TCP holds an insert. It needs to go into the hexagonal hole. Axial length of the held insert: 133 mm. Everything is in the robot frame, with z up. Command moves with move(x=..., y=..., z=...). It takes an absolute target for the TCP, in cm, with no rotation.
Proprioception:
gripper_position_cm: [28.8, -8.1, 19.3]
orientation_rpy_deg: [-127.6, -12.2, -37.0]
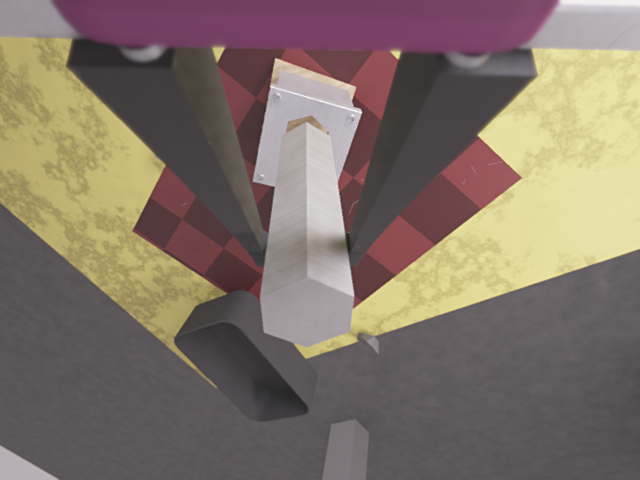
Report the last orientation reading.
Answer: [-127.6, -12.2, -37.0]
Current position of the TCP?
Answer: [28.8, -8.1, 19.3]
